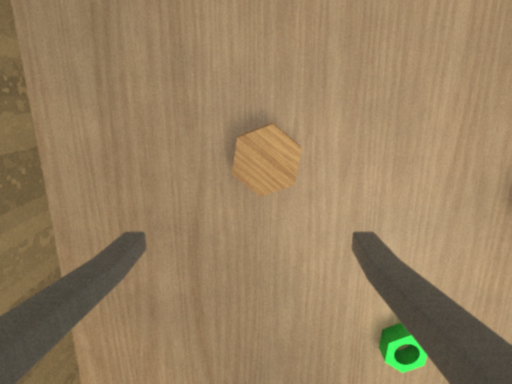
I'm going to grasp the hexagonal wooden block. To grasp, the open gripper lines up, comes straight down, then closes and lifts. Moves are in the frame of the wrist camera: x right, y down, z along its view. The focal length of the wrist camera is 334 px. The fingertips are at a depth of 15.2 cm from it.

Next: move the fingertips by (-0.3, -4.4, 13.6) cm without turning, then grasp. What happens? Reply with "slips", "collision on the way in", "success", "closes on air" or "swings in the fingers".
success

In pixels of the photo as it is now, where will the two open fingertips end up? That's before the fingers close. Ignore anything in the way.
(193, 167) and (302, 167)

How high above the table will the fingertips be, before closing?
1.0 cm

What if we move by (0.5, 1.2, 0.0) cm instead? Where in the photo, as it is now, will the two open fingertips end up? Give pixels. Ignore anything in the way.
(155, 267) and (362, 268)

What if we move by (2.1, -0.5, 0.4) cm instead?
(193, 228) and (396, 228)
